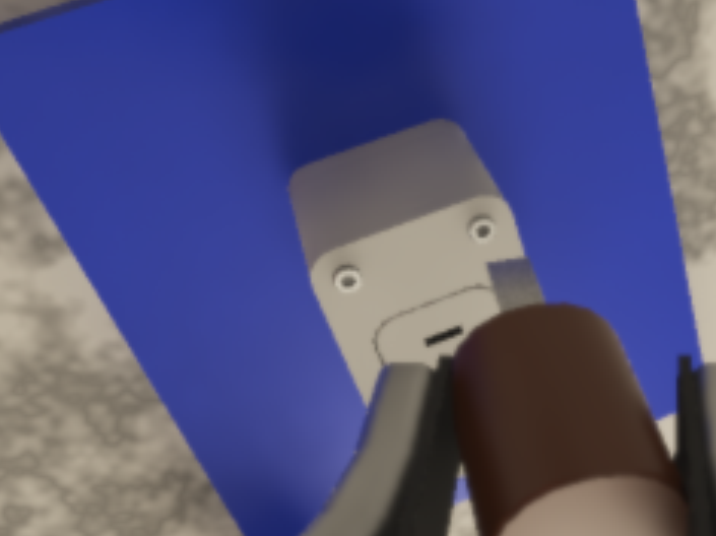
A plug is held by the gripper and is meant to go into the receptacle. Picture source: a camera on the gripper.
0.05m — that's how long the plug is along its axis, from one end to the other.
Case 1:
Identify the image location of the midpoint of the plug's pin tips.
(509, 297)
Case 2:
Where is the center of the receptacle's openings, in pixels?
(453, 363)
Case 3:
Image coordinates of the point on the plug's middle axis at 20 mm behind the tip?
(537, 382)
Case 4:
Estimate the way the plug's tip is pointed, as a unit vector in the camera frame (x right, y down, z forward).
[-0.24, -0.56, 0.79]
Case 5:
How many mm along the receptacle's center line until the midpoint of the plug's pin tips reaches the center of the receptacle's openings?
17.6 mm
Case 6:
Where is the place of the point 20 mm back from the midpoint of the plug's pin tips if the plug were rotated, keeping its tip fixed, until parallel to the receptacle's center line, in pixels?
(551, 374)
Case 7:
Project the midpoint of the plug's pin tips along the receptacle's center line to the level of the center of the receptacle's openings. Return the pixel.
(479, 240)
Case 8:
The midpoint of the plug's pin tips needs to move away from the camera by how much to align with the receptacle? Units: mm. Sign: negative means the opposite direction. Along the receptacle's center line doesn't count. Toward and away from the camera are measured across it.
20.8
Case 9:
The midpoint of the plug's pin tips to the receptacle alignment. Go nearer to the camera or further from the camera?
further
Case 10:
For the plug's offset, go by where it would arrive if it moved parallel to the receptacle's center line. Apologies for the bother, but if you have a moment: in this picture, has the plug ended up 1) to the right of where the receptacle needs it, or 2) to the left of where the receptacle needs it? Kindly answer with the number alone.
1
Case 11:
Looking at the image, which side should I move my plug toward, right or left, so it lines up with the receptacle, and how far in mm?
Left, 12.6 mm
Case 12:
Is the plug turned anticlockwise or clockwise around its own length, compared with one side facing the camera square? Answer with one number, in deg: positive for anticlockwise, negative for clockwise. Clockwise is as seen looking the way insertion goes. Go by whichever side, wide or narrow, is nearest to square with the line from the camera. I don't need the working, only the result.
-11
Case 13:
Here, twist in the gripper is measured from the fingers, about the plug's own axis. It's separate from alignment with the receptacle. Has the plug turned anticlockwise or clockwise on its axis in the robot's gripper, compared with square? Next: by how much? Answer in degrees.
0°
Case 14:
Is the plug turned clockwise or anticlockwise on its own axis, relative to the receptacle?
clockwise
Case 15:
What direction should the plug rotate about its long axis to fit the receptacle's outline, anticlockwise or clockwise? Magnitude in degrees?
anticlockwise, 11°
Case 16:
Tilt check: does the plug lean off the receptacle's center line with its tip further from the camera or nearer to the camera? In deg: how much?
nearer, 1°
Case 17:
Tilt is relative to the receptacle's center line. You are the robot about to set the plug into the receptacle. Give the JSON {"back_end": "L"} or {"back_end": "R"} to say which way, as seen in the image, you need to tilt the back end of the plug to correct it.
{"back_end": "R"}
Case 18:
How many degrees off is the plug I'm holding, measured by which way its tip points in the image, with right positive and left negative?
6°
